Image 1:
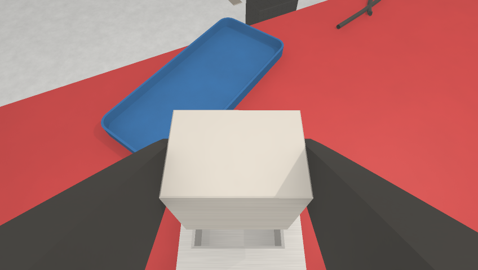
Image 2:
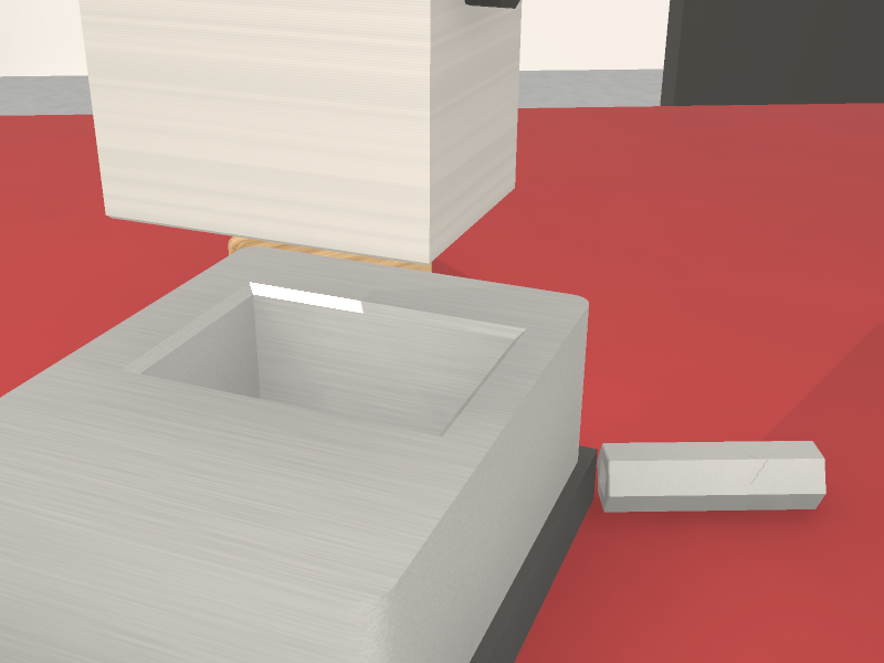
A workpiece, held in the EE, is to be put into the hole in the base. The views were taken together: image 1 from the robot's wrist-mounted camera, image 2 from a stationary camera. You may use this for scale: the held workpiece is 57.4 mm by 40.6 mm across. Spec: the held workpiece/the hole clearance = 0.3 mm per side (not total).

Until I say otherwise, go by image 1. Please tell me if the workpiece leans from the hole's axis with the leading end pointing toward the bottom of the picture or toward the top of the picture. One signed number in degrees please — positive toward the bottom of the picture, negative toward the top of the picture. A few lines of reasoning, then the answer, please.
Leading end at (236, 194)
50 mm back along its center line: (236, 159)
If it were straight, that would be at (236, 159)
The difference has a component of 0.2 px toward the bottom of the picture
At about 2.04 px/mm, that's 0.2 / 2.04 = 0.1 mm
Its tail end leans asin(0.1 / 50) = 0° that way
Answer: 0

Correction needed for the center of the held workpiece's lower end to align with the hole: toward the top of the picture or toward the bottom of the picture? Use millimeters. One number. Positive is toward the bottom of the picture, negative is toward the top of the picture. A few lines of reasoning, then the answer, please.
Leading end at (236, 194), hole at (237, 214)
Gap along the axis ≈ 29.4 mm
Pushed straight in, it lands at (237, 208)
Its miss has a component of 6.0 px toward the top of the picture
Scale that way ≈ 1.43 px/mm
Offset = 6.0 / 1.43 = 4.2 mm
Answer: 4.2
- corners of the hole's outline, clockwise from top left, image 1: (198, 185), (277, 185), (282, 245), (193, 245)
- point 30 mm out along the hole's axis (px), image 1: (237, 201)
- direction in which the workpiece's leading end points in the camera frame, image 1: [0.00, 0.51, 0.86]
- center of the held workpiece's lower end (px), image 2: (318, 204)
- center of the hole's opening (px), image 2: (332, 348)
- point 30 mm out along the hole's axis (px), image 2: (326, 193)
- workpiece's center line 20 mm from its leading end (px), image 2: (313, 87)
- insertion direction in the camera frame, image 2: [-0.01, 0.91, 0.42]
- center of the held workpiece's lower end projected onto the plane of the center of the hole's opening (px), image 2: (324, 358)
